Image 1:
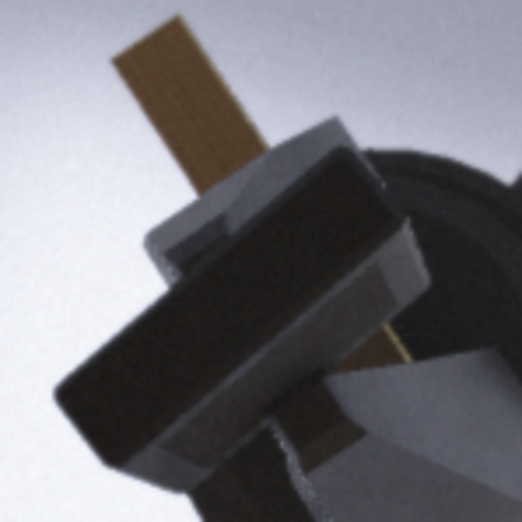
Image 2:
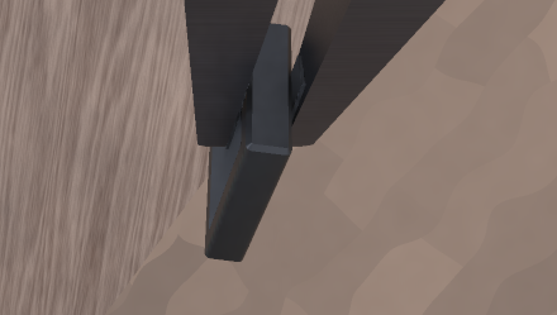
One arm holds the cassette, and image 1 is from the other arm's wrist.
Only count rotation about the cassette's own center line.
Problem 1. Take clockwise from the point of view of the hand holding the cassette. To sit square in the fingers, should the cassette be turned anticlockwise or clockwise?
anticlockwise
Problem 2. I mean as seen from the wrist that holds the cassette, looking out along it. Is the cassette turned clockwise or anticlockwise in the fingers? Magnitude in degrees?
clockwise, 6.8°
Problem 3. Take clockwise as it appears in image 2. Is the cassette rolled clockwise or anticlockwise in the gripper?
clockwise
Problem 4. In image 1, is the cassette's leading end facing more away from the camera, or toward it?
toward
